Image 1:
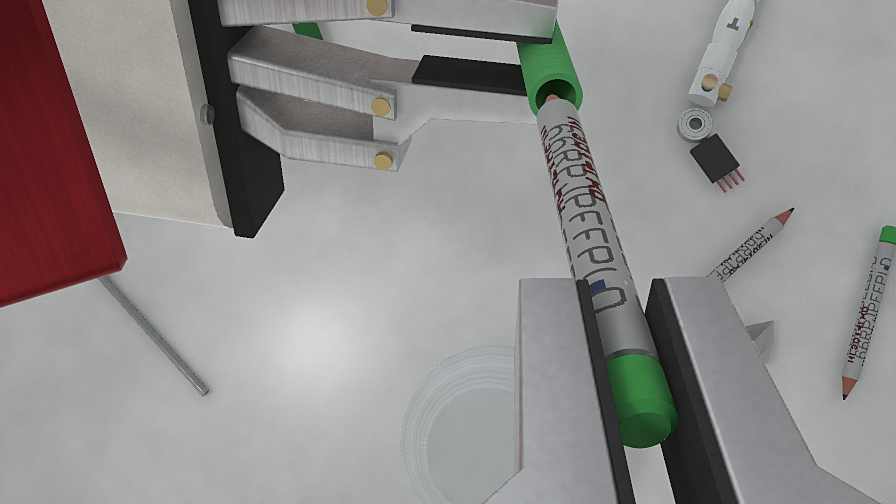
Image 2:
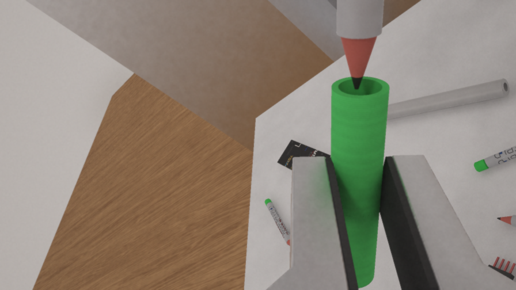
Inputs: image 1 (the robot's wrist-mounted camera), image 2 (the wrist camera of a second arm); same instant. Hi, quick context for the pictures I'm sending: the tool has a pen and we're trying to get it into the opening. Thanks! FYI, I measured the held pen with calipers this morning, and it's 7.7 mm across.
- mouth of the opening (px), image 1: (555, 98)
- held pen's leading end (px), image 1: (550, 94)
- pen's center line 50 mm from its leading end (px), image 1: (590, 239)
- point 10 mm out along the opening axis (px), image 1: (562, 120)
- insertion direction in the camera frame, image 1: [0.00, -0.59, 0.81]
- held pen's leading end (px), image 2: (356, 88)
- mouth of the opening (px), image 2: (360, 86)
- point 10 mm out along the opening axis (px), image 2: (362, 34)
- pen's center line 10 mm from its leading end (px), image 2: (358, 35)
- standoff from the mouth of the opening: 0.1 mm
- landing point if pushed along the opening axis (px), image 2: (356, 89)
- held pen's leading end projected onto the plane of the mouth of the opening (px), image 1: (550, 94)
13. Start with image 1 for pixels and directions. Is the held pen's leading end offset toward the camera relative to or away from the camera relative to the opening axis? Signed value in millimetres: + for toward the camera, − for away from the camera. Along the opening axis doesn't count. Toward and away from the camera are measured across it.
1.2
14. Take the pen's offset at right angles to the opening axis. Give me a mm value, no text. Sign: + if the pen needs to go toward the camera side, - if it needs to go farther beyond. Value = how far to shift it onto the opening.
-1.2
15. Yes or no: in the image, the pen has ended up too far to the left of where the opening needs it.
Yes
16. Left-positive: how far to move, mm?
-0.8 mm
